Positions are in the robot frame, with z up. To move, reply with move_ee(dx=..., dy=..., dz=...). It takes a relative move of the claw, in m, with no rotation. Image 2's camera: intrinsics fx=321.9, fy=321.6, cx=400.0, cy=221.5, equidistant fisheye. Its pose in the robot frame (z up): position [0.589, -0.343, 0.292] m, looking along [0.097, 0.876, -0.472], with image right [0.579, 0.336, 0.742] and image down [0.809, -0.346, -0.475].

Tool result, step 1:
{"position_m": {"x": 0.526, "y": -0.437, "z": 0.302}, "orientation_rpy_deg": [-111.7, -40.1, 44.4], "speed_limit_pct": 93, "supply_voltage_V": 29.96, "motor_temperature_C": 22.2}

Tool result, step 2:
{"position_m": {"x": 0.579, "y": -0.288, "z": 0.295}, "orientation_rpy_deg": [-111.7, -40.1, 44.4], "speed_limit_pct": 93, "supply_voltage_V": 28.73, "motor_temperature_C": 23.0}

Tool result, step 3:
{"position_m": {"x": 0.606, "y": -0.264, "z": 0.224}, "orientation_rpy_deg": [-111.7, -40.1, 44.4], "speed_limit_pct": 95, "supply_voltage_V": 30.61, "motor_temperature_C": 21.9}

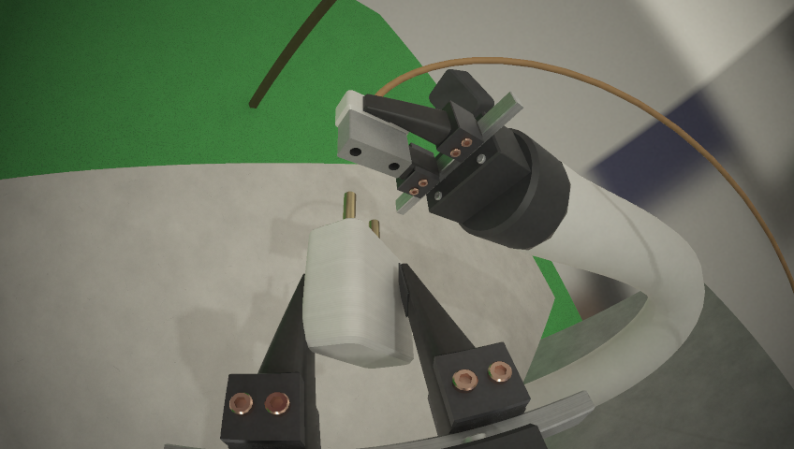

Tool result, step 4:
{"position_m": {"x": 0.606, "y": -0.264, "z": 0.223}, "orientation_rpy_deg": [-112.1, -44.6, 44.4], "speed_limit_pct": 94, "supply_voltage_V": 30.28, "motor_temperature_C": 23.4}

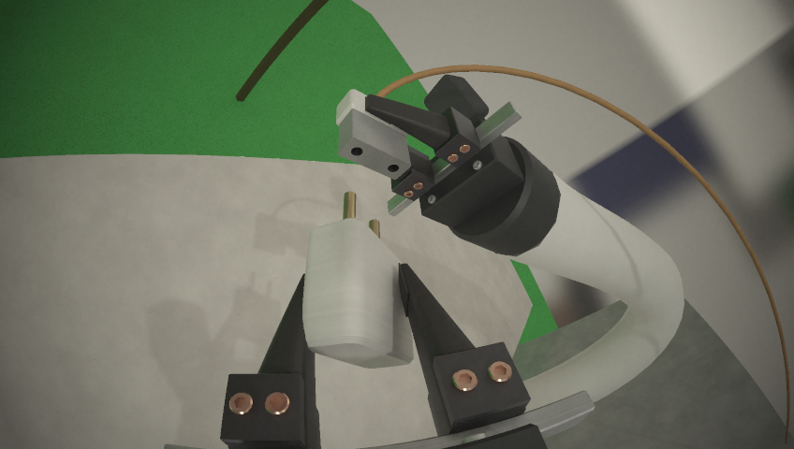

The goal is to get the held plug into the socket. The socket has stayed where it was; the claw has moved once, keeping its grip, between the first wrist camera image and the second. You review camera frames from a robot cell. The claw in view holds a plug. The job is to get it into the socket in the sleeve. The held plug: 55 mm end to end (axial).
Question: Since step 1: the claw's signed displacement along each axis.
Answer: {"x": 0.080, "y": 0.173, "z": -0.079}
